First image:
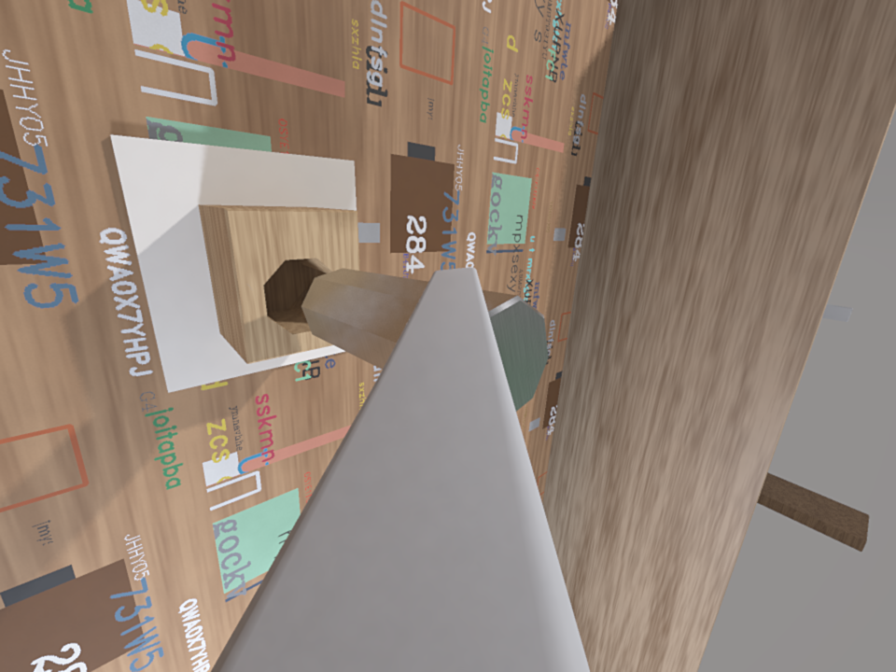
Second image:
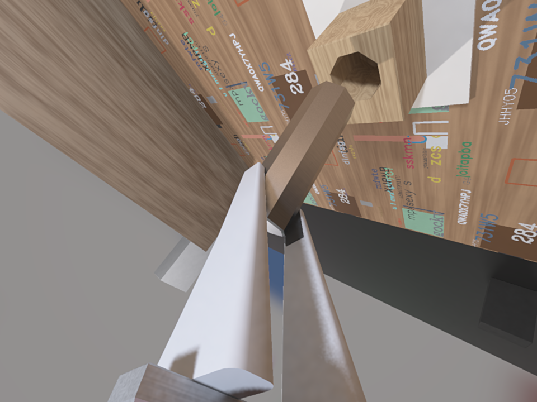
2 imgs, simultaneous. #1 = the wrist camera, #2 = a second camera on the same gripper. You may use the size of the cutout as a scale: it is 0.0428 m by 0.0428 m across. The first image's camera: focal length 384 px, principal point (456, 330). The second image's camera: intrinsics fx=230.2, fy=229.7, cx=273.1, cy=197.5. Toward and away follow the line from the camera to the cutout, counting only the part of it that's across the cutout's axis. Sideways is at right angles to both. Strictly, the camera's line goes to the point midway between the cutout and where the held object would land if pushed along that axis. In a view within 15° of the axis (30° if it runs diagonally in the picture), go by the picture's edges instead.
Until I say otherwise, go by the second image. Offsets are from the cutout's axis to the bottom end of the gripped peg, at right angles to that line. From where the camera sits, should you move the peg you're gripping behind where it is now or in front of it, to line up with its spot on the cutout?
In front
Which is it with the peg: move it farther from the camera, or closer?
Move it closer to the camera, 4.7 mm.
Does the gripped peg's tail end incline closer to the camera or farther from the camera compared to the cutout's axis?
Farther
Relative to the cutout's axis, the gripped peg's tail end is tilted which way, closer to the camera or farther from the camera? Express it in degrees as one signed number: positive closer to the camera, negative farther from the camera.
-3
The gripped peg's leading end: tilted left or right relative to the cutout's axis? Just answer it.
Left
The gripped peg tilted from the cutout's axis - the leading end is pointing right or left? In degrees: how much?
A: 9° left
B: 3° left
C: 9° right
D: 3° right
B
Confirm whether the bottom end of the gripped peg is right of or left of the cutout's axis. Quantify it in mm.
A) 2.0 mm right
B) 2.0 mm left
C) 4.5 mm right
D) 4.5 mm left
D
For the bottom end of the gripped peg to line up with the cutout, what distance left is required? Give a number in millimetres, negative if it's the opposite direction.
-4.5
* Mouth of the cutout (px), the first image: (304, 296)
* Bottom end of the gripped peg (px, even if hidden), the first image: (339, 306)
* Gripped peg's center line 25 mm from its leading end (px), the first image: (362, 313)
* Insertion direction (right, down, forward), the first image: [-0.66, -0.26, 0.70]
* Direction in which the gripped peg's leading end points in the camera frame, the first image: [-0.66, -0.19, 0.72]
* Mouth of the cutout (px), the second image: (354, 79)
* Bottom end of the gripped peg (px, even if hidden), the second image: (332, 101)
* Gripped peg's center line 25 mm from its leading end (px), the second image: (319, 123)
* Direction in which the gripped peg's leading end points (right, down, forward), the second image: [0.49, -0.82, 0.30]
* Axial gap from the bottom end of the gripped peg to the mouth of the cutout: 30.3 mm
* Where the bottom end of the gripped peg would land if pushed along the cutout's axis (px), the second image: (347, 80)
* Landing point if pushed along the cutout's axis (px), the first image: (316, 295)
